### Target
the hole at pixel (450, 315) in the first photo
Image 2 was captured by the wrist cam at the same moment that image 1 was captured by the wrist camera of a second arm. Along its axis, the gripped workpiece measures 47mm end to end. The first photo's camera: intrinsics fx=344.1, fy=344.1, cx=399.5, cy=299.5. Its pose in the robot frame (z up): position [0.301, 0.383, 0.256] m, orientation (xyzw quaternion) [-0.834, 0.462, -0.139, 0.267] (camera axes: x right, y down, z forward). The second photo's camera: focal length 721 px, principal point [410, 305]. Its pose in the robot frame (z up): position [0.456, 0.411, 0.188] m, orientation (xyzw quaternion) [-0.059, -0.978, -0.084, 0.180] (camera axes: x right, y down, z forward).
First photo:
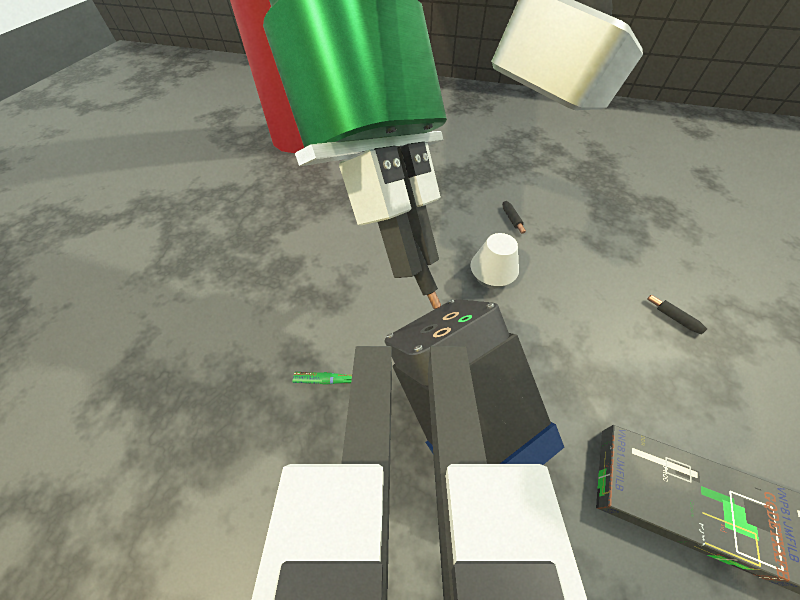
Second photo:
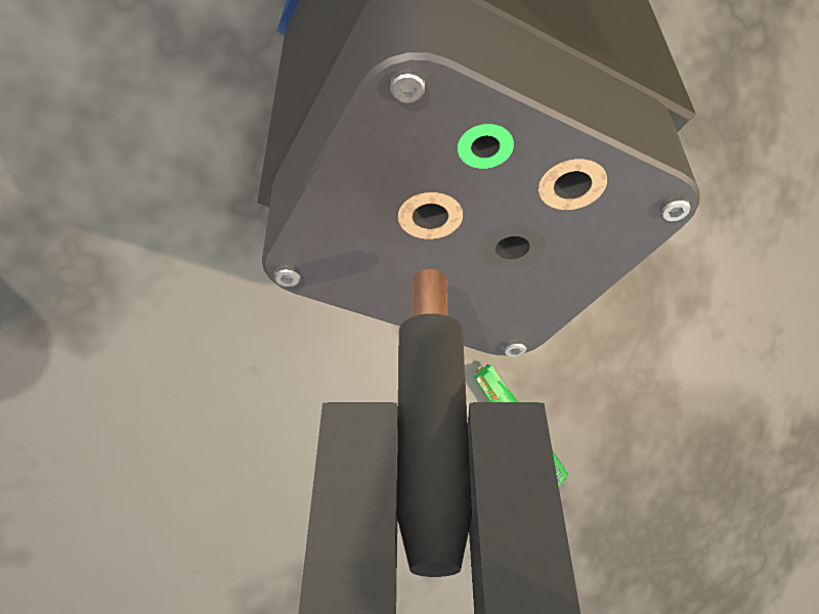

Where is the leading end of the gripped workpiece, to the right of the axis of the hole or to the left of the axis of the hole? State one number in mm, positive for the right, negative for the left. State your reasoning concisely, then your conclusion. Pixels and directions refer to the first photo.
Tip at [437, 307], hole at [450, 315]
Gap along the axis ≈ 6.7 mm
Pushed straight in, it lands at [441, 317]
Its miss has a component of 8.9 px to the left
Scale that way ≈ 1.65 px/mm
Offset = 8.9 / 1.65 = 5.4 mm
Final answer: -5.4
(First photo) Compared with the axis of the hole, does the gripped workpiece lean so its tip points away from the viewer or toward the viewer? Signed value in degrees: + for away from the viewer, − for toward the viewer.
-2
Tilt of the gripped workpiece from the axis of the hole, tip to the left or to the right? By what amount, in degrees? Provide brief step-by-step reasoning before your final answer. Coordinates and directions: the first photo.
Tip at [437, 307]
20 mm back along its center line: [424, 278]
If it were straight, that would be at [425, 278]
The difference has a component of 0.8 px to the left
At about 1.66 px/mm, that's 0.8 / 1.66 = 0.5 mm
Its rear end leans asin(0.5 / 20) = 1° that way, so its tip points to the right
Final answer: 1° right
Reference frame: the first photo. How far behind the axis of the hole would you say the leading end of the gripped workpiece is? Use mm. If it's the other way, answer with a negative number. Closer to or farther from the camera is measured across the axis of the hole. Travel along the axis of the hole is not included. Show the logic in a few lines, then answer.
The first photo: tip at [437, 307], hole at [450, 315]
The second photo: tip at [429, 275], hole at [430, 216]
Let g be the gap along the axis, d the offset away from the first photo's camera, and s the offset to the right in the first photo
s ≈ -5.4 mm
In the first photo it looks 7.7 mm out along the axis: 0.95 g + 0.3 d = 7.7
In the second photo it looks -0.6 mm across the axis (right is positive): -0.83 d - 0.56 s = -0.6
Solving: g = 6.7 mm, d = 4.4 mm
Final answer: 4.4
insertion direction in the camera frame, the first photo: [0.40, 0.89, 0.20]
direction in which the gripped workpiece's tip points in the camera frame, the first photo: [0.42, 0.89, 0.16]
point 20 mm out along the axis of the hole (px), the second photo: [435, 314]
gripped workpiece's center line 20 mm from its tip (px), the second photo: [431, 382]
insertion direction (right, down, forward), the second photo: [-0.02, -0.79, 0.61]
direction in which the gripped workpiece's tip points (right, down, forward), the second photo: [0.00, -0.81, 0.58]
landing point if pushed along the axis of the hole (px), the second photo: [428, 245]
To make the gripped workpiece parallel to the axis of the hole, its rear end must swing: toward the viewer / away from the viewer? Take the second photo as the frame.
toward
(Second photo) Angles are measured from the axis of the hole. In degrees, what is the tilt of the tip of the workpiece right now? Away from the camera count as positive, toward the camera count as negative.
-2°
